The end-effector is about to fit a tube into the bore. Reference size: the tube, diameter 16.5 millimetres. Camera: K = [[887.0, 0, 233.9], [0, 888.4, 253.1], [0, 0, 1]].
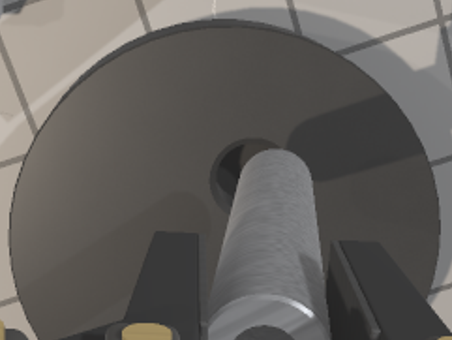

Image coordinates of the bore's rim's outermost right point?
(287, 179)

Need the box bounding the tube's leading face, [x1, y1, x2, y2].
[239, 149, 311, 220]

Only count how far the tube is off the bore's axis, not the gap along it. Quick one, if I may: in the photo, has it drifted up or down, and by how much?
Up, 5.2 mm

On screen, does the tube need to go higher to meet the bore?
No

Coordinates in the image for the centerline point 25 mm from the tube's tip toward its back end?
(273, 212)

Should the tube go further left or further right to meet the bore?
left

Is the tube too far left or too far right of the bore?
right

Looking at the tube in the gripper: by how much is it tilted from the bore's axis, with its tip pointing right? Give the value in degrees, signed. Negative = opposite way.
+8

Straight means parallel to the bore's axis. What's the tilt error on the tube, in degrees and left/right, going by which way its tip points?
8° right

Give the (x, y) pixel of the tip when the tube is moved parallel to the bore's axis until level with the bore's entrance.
(263, 160)

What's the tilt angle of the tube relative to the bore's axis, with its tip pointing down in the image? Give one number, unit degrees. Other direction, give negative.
+2

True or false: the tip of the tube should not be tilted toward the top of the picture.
False

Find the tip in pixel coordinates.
(275, 185)

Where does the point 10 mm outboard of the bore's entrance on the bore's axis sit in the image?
(256, 190)

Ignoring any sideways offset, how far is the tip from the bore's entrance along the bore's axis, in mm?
Hard to tell from nearly end-on: about 7 to 31 mm. A side view would help.

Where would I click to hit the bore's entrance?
(252, 180)

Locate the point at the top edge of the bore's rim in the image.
(252, 144)
